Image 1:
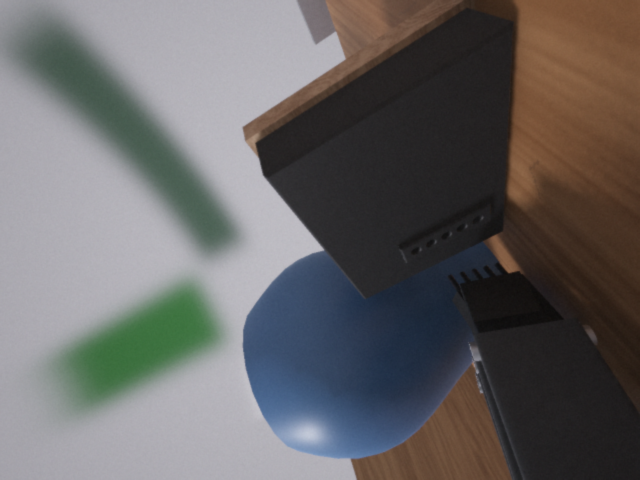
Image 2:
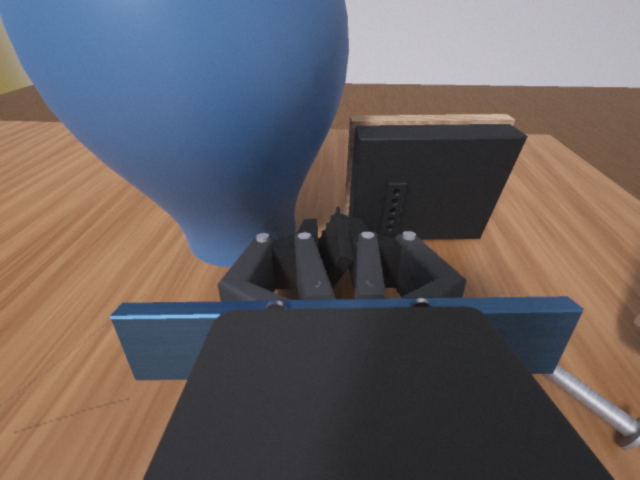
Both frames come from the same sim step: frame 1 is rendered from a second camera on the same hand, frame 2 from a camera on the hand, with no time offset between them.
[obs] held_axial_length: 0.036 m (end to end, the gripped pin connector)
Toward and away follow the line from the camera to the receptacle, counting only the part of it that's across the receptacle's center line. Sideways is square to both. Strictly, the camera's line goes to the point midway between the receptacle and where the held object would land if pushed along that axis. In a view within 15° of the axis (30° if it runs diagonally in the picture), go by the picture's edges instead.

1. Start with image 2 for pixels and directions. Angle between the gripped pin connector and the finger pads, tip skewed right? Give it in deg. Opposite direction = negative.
0
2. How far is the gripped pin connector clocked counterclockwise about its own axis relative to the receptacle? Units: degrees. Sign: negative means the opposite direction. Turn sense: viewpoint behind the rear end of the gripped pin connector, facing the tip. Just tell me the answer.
-25
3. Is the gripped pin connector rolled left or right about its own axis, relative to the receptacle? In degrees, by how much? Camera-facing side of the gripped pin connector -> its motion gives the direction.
right, 25°
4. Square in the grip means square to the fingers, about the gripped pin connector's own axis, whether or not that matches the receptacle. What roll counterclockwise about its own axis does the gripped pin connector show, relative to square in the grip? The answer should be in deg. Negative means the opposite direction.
-25
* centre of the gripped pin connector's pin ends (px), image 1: (473,270)
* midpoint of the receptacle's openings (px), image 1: (446,235)
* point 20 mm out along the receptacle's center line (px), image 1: (488,288)
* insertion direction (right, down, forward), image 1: [-0.26, -0.70, 0.67]
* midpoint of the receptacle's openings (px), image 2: (392,210)
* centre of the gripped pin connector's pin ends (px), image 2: (328,224)
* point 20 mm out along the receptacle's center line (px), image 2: (402,238)
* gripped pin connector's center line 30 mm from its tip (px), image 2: (331,269)
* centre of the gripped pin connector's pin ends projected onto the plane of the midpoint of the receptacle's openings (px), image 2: (328,224)
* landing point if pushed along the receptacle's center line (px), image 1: (473,269)
